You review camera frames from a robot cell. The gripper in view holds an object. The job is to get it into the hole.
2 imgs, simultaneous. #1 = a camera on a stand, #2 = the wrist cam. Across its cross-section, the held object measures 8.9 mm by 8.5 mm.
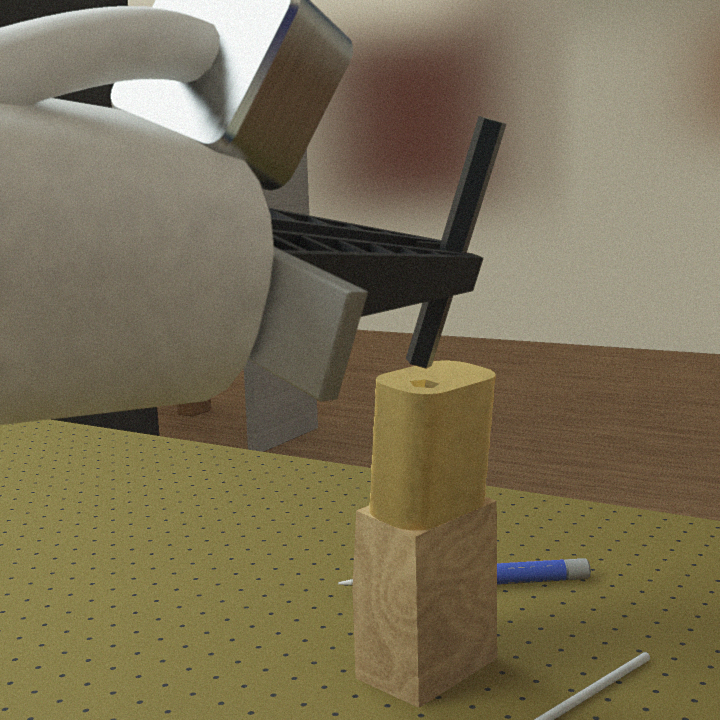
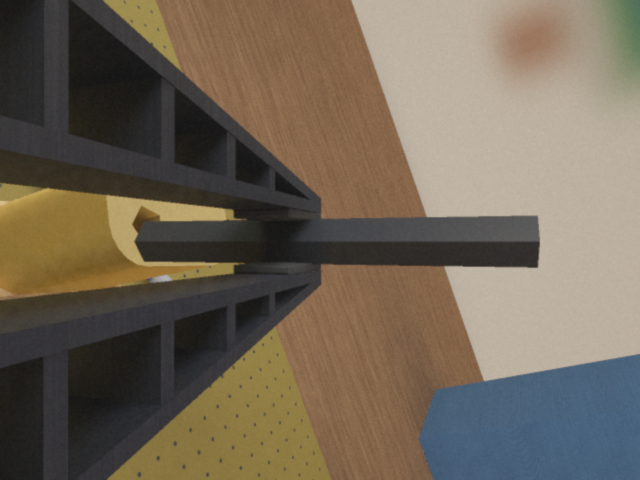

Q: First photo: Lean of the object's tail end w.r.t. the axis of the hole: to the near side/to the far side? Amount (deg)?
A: 1 deg to the near side

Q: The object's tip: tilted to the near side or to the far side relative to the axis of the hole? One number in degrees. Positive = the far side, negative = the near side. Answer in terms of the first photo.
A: 1

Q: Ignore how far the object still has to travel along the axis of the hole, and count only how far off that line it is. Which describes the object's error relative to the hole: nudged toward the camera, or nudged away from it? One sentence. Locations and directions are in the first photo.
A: It's nudged toward the camera.

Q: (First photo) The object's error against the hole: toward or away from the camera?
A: Toward

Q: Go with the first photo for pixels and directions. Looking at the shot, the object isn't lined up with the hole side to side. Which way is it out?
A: Left

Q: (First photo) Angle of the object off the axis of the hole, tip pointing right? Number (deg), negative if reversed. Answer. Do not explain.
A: -13

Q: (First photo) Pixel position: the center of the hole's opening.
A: x=424, y=383

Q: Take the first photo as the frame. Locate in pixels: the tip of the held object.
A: x=418, y=363

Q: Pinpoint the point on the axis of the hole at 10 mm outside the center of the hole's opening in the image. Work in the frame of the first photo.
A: x=426, y=355

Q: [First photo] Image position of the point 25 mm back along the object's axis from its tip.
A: x=440, y=291

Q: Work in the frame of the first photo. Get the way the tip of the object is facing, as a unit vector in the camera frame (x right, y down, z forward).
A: [-0.26, 0.92, 0.29]

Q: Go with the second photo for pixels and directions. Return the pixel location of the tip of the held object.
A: x=148, y=241

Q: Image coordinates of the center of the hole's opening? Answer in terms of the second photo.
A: x=148, y=225

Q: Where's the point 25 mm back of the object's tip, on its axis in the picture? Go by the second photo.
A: x=249, y=241

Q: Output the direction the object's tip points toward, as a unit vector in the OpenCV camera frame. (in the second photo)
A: [-0.95, 0.00, 0.32]

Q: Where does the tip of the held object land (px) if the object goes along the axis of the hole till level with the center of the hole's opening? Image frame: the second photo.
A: x=114, y=250

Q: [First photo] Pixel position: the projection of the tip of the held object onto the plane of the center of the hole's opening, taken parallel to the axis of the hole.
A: x=416, y=394
